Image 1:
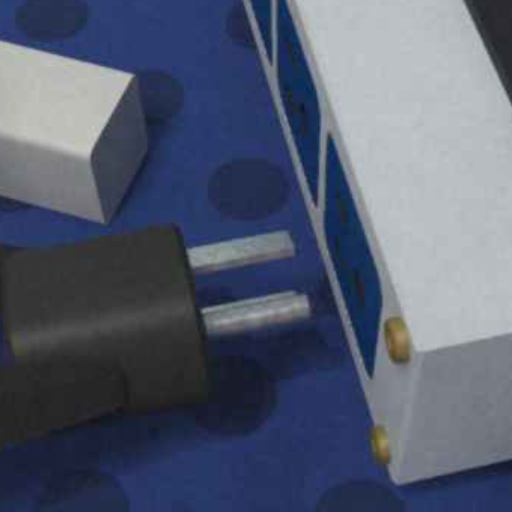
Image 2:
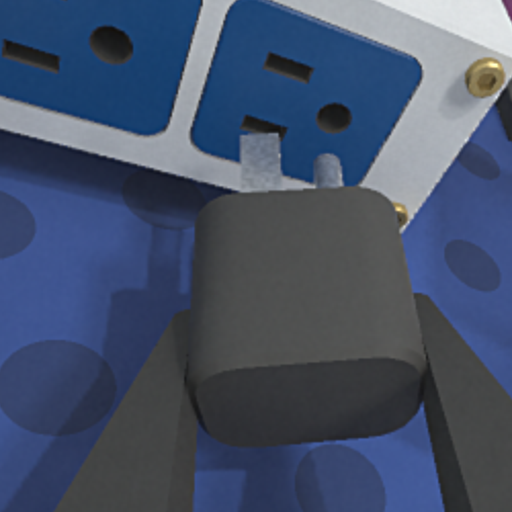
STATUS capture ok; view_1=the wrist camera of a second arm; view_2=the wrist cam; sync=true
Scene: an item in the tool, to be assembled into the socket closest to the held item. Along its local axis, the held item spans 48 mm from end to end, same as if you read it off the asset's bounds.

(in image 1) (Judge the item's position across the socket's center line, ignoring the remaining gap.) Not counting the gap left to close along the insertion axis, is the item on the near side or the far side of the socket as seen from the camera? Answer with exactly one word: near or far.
far

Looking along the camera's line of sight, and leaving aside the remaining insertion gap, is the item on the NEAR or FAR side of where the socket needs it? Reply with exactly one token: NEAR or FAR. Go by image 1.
FAR

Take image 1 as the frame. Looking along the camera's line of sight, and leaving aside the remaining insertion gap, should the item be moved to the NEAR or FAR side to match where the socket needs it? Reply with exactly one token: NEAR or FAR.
NEAR

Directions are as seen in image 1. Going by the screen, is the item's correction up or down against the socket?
The correction is up on the screen.

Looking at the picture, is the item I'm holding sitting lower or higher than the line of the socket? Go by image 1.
lower

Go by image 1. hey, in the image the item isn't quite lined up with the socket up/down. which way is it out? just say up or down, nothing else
down
